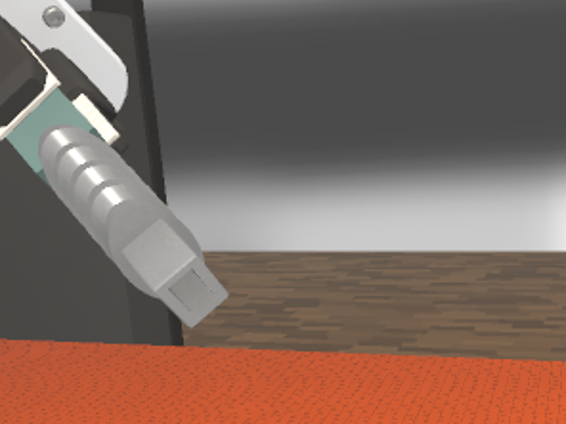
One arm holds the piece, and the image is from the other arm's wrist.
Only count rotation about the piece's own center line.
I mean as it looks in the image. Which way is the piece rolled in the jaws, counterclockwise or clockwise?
clockwise

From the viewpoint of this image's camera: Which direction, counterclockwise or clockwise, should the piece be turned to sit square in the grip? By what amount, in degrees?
8° counterclockwise
